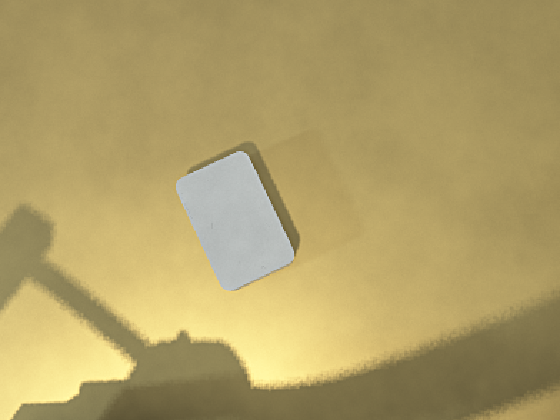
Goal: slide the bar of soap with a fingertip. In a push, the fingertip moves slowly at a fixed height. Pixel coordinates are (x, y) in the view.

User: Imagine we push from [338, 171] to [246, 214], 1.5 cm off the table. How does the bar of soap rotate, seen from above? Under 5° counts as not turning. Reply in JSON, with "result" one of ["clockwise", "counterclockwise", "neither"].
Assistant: {"result": "neither"}

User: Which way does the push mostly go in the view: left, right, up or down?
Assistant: left
